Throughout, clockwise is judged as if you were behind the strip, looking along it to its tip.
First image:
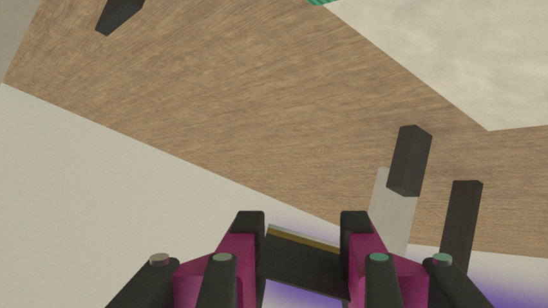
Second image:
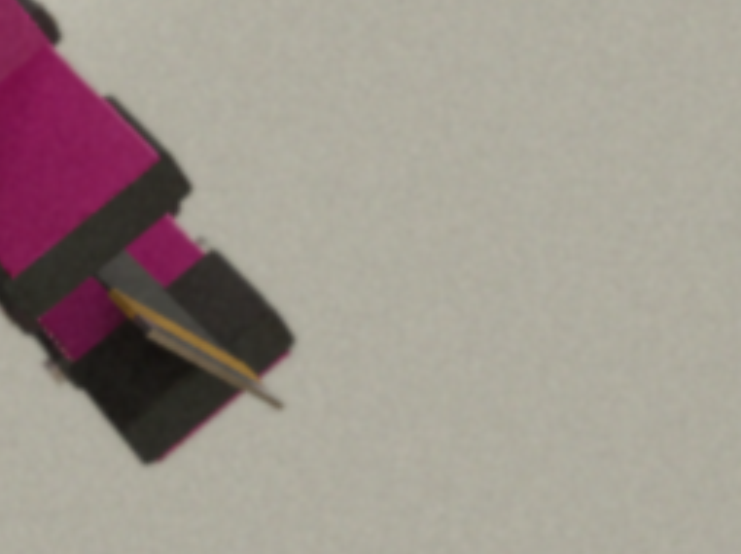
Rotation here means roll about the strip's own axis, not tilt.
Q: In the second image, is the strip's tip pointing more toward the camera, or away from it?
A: toward
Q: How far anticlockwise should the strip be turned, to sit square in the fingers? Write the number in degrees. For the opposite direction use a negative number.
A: 17
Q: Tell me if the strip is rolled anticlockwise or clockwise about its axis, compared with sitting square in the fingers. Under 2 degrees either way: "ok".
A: clockwise
